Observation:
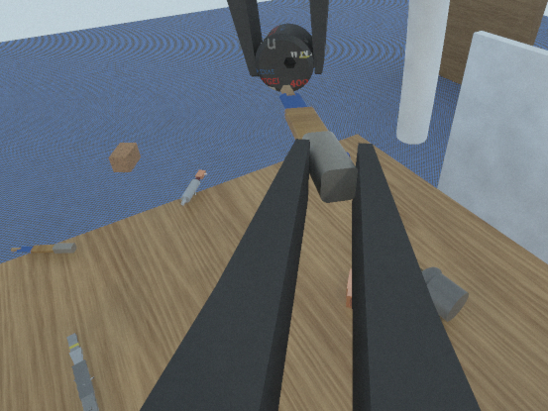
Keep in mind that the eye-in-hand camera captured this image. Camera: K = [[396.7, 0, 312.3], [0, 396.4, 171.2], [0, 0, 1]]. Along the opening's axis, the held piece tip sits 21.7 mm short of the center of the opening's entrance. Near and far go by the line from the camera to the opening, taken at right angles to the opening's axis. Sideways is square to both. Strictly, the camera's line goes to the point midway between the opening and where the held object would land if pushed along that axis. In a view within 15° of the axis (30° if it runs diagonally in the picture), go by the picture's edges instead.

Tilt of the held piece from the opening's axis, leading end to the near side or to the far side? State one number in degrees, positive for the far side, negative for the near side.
9

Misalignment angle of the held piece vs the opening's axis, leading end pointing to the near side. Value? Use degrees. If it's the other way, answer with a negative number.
-9

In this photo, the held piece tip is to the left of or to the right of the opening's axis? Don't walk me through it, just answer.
Right

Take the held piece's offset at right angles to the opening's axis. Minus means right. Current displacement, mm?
-2.3 mm

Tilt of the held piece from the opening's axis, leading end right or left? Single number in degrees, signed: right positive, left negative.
-16

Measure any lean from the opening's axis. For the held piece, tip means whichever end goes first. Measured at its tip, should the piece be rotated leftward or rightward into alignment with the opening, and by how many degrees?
Rightward, 16°

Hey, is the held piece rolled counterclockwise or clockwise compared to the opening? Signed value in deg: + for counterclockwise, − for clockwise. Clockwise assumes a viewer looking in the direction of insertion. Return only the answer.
-5

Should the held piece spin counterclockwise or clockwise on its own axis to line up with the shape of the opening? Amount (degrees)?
Counterclockwise, 5 degrees

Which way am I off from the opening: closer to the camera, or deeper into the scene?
Deeper into the scene.

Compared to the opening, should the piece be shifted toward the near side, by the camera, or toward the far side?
Toward the near side, 1.8 mm.

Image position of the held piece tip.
(286, 90)

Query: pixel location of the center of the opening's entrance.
(289, 63)

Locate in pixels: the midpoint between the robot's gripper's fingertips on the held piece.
(331, 171)

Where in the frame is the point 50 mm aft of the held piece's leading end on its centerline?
(324, 158)

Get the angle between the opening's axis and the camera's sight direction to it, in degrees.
19 degrees

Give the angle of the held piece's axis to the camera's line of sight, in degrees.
22 degrees

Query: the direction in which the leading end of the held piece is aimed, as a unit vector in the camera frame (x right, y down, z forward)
[-0.24, -0.50, 0.83]

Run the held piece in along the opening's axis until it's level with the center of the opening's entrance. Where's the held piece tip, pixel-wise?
(293, 69)
